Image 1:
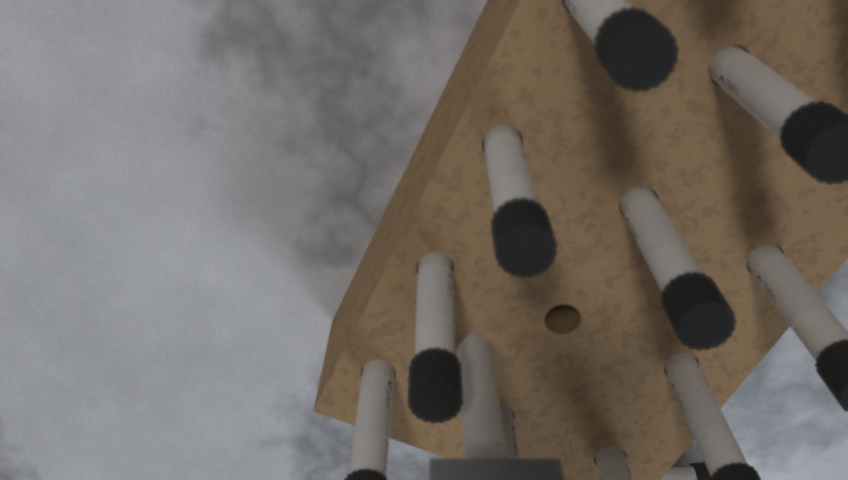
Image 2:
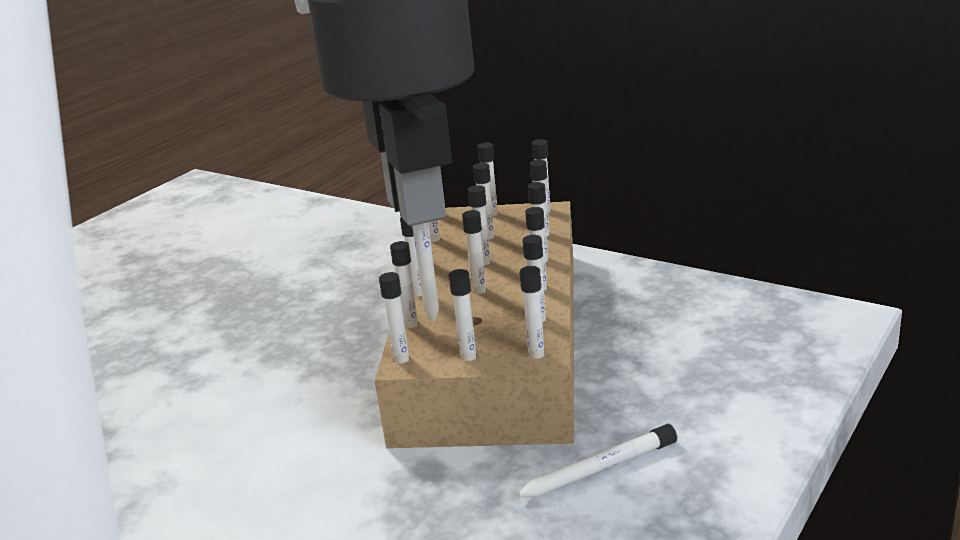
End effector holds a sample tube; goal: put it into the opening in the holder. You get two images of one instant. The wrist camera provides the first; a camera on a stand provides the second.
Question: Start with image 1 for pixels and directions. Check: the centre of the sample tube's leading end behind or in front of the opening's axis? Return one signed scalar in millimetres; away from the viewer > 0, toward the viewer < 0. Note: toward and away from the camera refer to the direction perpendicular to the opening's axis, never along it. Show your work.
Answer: Image 1: leading end at (472,335), opening at (562,319)
Image 2: leading end at (433,320), opening at (474,321)
Let g be the gap along the axis, d the offset away from image 1's camera, and s the offset to the right in image 1
s ≈ -22.4 mm
In image 1 it looks -1.4 mm out along the axis: 0.58 g + 0.81 d + 0.08 s = -1.4
In image 2 it looks 2.7 mm out along the axis: 0.86 g - 0.45 d + 0.24 s = 2.7
Solving: g = 7.0 mm, d = -4.5 mm
Final answer: -4.5
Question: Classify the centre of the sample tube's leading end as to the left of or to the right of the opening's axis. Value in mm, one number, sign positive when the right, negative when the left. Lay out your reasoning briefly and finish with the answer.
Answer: Leading end at (472,335), opening at (562,319)
Gap along the axis ≈ 7.0 mm
Pushed straight in, it lands at (471,318)
Its miss has a component of 90.0 px to the left
Scale that way ≈ 4.02 px/mm
Offset = 90.0 / 4.02 = 22.4 mm
Final answer: -22.4
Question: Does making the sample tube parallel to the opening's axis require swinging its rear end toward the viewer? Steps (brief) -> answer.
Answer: If it were straight, the sample tube would be seen about 36° from end-on
It's seen about 33° from end-on
Its rear end leans 36 - 33 = 3° toward the viewer, so its leading end points away from the viewer
Final answer: no
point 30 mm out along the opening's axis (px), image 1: (583,399)
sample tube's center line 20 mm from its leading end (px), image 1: (478,385)
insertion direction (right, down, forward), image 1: [0.01, -0.48, 0.88]
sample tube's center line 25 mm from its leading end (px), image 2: (427,278)
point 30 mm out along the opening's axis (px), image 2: (468,273)
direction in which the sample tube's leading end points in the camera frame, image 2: [0.10, 0.90, 0.41]
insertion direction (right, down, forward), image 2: [0.09, 0.88, 0.46]
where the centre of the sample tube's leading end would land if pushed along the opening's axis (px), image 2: (434,331)
